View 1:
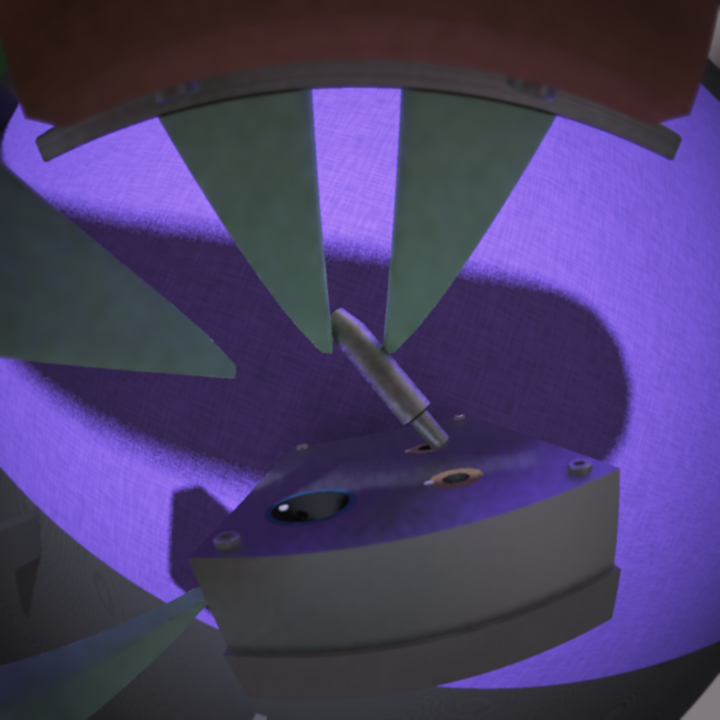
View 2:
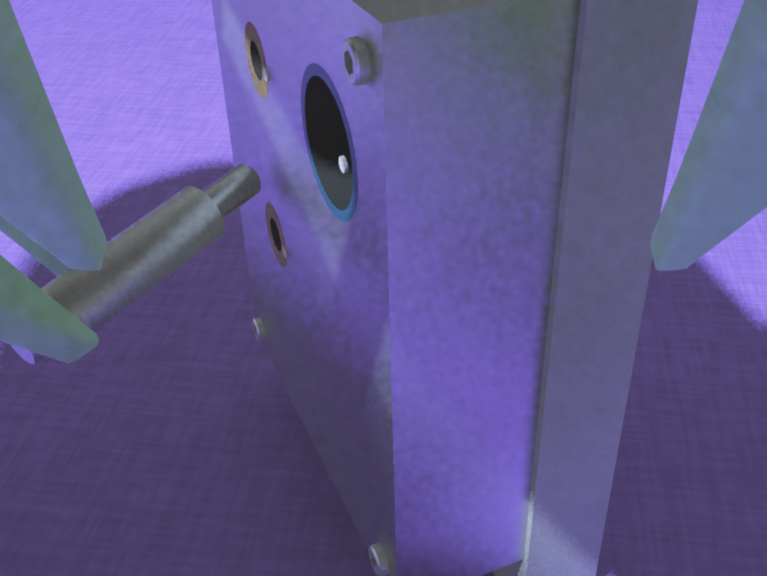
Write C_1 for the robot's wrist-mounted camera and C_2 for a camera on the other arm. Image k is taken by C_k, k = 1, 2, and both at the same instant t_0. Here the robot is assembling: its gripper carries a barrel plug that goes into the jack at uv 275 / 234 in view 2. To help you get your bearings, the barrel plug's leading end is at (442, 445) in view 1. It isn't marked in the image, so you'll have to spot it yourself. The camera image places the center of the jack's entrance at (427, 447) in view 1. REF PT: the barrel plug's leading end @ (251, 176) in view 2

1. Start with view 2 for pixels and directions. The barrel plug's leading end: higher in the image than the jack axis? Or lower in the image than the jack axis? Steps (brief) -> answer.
Tip at (251, 176), jack at (275, 234)
Gap along the axis ≈ 2.3 mm
Pushed straight in, it lands at (265, 173)
Its miss has a component of 62.1 px toward the top of the picture
Scale that way ≈ 6.1 px/mm
Offset = 62.1 / 6.1 = 10.2 mm
Answer: Higher

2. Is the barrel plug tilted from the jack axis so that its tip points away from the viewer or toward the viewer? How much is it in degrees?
22° away

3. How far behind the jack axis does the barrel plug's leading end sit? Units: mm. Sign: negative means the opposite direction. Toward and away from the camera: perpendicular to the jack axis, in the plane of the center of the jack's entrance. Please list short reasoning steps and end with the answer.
View 2: tip at (251, 176), jack at (275, 234)
View 1: tip at (442, 445), jack at (427, 447)
Let g be the gap along the axis, d the offset away from view 2's camera, and s the offset downward in view 2
s ≈ -10.2 mm
In view 2 it looks 1.5 mm out along the axis: 0.98 g + 0.21 d + 0.01 s = 1.5
In view 1 it looks 4.1 mm across the axis (right is positive): 0.77 d - 0.64 s = 4.1
Solving: g = 2.3 mm, d = -3.2 mm
Answer: -3.2

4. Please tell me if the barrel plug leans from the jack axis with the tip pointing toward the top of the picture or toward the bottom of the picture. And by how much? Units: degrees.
21° up
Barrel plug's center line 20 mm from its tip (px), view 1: (394, 387)
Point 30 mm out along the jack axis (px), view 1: (409, 346)
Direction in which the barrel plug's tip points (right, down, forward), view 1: [0.63, 0.76, -0.16]
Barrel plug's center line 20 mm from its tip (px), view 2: (160, 243)
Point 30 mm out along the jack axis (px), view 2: (93, 278)
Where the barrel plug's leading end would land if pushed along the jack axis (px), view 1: (444, 453)
